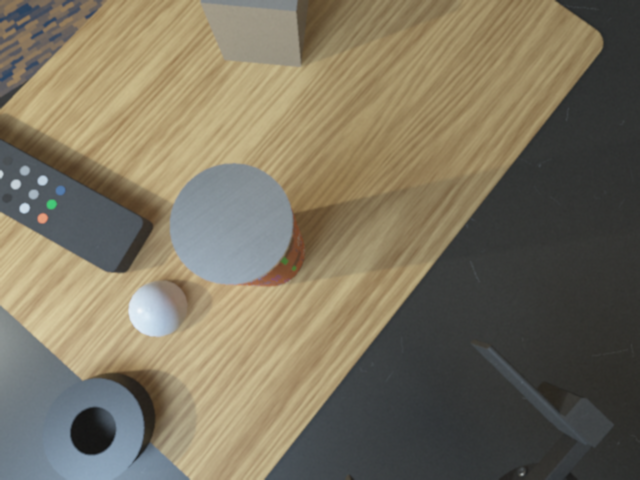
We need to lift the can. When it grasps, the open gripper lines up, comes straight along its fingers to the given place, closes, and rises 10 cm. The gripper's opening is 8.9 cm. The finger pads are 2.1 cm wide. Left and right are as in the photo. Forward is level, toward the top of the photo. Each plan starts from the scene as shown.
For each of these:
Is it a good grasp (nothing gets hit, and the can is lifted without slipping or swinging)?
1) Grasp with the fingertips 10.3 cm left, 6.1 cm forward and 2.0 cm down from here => No.
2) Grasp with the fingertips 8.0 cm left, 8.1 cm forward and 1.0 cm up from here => Yes.
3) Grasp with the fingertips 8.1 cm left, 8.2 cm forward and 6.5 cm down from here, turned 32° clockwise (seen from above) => Yes.
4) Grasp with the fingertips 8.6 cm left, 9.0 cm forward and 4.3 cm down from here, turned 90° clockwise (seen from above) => Yes.
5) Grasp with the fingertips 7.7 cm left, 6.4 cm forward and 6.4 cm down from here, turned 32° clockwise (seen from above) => No.
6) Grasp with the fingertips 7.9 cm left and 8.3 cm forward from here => Yes.
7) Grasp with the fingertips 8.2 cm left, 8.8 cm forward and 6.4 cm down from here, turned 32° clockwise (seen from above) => Yes.
